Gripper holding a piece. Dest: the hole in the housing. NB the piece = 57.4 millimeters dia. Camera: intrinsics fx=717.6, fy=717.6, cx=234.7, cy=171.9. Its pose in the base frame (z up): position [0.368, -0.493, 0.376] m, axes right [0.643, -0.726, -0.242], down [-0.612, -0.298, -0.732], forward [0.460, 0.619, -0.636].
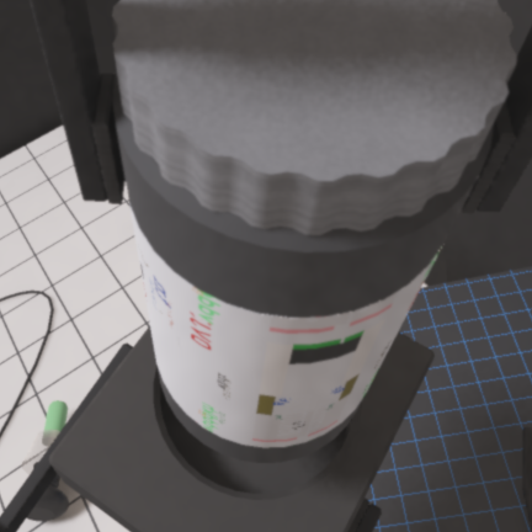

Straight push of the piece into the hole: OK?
Yes. It's lined up and straight, so guide it straight in.
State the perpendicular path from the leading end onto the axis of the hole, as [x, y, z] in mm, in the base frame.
[0.2, 0.2, 0.1]
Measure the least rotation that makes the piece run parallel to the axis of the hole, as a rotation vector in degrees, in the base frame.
[0, 0, 0]
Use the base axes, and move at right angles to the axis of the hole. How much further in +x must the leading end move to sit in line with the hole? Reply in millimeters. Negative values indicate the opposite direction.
0
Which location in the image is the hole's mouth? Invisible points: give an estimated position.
(257, 387)
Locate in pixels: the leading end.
(262, 355)
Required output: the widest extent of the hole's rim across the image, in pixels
197 px
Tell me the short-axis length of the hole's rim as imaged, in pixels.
191 px
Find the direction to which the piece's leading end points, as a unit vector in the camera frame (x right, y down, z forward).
[-0.03, 0.58, 0.81]
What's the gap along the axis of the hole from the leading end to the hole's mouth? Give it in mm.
26 mm
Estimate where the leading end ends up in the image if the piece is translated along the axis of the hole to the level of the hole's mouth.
(257, 388)
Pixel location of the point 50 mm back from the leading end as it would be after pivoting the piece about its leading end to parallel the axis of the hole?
(275, 269)
